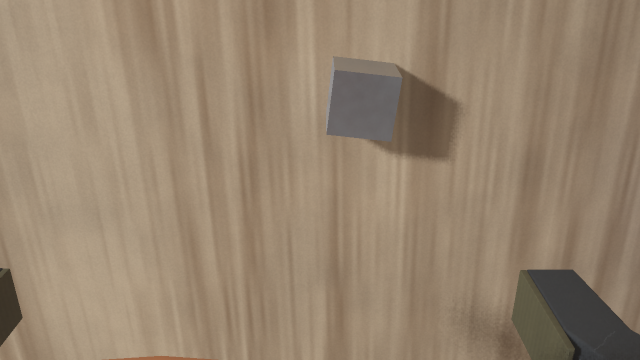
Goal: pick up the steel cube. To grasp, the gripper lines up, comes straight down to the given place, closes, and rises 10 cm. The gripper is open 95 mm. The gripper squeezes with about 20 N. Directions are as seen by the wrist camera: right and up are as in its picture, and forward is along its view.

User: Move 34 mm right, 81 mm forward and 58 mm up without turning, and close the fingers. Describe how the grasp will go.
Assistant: It's held firmly, and lifts cleanly.

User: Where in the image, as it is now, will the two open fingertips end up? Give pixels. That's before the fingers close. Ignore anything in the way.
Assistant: (250, 71) and (531, 72)

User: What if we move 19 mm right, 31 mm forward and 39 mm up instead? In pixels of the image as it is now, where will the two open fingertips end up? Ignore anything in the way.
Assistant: (162, 109) and (546, 111)
